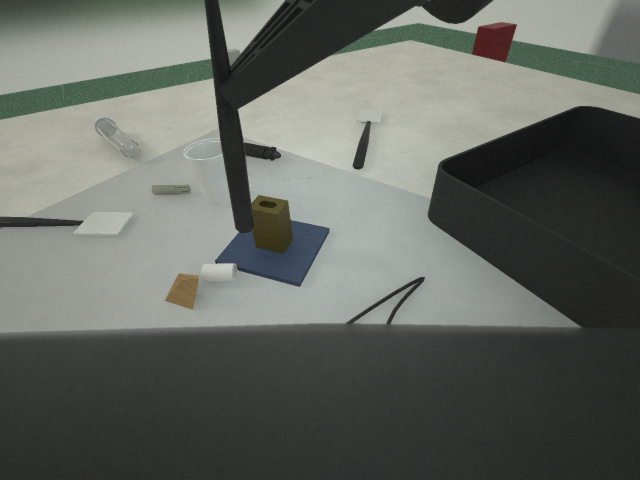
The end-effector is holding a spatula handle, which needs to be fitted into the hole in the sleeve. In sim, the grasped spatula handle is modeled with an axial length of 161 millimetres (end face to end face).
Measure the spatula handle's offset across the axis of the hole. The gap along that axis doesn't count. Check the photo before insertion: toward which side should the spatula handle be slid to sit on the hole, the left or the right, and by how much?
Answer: The right, 18.1 mm
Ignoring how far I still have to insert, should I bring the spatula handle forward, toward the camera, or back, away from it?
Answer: I should bring it back.
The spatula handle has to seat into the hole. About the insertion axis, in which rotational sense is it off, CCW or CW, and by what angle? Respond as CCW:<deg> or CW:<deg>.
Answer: CCW:38
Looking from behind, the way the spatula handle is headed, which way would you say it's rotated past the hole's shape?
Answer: Counterclockwise.
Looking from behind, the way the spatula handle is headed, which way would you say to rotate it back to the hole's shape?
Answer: Clockwise.
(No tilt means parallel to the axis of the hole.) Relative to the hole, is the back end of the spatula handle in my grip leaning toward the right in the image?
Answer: Yes
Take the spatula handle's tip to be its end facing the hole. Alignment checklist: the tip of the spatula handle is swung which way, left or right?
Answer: left
